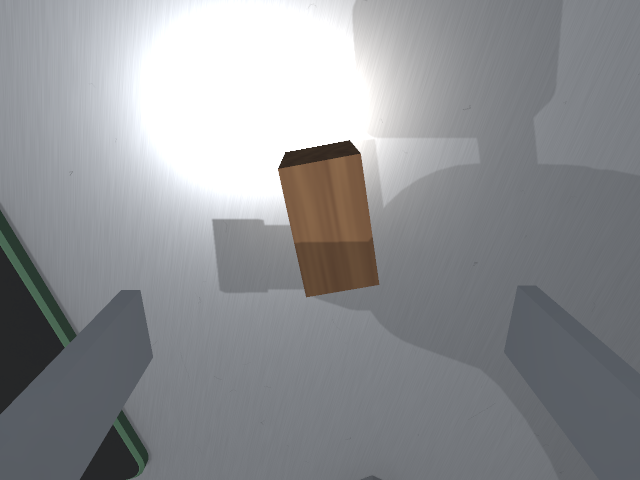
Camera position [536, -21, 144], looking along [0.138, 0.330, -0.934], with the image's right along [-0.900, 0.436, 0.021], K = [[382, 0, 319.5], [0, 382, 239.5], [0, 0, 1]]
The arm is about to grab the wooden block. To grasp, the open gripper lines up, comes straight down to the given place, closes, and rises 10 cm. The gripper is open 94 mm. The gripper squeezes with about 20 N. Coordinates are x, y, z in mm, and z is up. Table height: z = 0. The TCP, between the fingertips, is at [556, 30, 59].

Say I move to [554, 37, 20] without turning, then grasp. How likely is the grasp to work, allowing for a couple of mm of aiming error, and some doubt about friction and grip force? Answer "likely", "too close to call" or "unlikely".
likely

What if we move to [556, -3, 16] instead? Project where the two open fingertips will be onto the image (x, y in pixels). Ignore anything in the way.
[140, 175] and [421, 173]

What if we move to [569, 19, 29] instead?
[129, 261] and [417, 258]

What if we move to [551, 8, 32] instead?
[154, 209] and [463, 207]

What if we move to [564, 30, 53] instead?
[130, 323] and [469, 318]

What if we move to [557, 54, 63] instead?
[192, 401] and [538, 396]

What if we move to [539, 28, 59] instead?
[199, 292] and [572, 287]
